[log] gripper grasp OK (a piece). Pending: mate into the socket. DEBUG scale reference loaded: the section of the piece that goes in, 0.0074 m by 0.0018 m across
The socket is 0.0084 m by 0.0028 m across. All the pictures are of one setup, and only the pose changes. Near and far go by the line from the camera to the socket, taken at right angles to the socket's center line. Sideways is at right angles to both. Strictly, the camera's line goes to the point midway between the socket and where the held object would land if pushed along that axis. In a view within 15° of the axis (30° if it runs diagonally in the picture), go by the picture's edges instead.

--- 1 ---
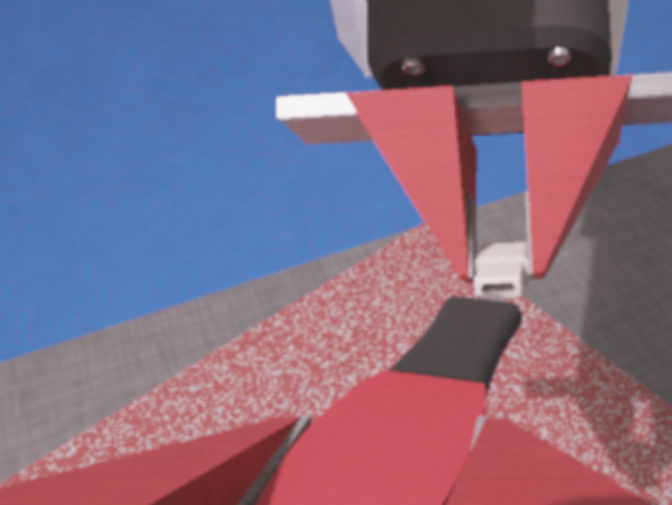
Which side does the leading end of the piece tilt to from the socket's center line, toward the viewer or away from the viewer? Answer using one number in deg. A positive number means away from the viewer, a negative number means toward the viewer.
-2.2

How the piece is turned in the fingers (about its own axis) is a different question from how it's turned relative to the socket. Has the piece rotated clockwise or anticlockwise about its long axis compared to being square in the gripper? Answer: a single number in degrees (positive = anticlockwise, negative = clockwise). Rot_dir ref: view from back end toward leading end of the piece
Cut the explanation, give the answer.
-4.1
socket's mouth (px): (498, 288)
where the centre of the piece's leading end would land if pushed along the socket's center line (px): (497, 281)

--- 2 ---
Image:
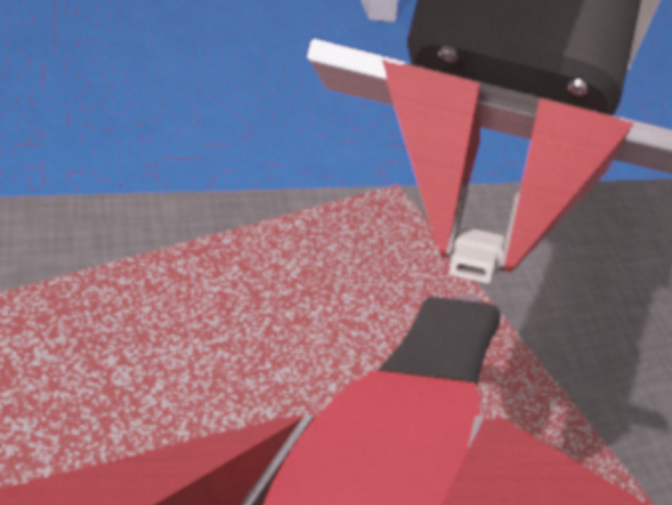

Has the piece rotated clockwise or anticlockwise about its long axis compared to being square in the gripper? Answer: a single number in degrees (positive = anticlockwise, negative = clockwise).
-6.7
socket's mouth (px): (471, 270)
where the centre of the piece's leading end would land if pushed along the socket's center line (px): (482, 262)
